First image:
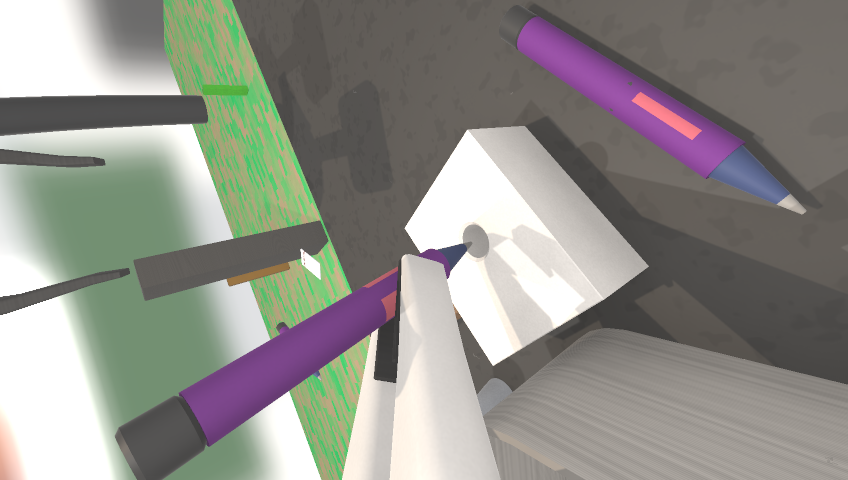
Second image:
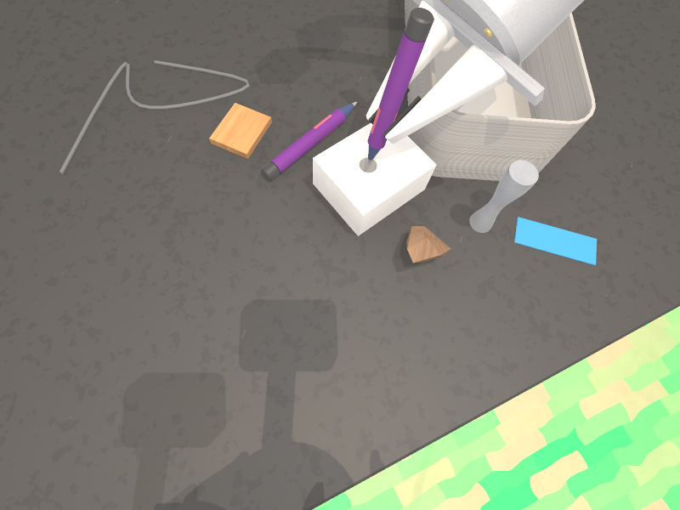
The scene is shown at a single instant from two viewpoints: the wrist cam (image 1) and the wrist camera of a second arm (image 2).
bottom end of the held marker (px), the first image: (471, 243)
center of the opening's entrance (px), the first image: (473, 242)
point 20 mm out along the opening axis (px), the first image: (435, 255)
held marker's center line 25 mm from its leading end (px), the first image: (429, 269)
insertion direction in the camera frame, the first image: [0.75, -0.23, 0.62]
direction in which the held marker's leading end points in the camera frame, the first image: [0.65, -0.35, 0.68]
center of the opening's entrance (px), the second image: (368, 164)
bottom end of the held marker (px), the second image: (368, 163)
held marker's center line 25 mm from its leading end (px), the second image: (377, 138)
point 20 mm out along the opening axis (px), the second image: (371, 147)
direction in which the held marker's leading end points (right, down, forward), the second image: [-0.18, 0.47, 0.86]
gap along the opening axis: 0.1 cm
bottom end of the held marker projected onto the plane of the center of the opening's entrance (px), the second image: (368, 164)
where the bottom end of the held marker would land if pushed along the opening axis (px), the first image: (473, 242)
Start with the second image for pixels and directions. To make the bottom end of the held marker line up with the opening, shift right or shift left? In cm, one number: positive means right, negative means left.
0.0
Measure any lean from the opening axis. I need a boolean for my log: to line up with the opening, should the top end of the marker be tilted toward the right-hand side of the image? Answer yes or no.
no
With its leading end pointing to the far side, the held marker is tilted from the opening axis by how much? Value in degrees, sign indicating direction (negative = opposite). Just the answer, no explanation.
-8
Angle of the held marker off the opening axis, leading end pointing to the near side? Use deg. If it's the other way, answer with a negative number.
8
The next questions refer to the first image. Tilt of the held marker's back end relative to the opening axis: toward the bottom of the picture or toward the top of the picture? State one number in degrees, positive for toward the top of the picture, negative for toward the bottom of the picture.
-9
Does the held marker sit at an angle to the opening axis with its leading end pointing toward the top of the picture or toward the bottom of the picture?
up
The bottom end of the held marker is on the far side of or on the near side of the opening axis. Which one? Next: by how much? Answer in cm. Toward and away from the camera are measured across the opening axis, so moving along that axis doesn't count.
0.0 cm
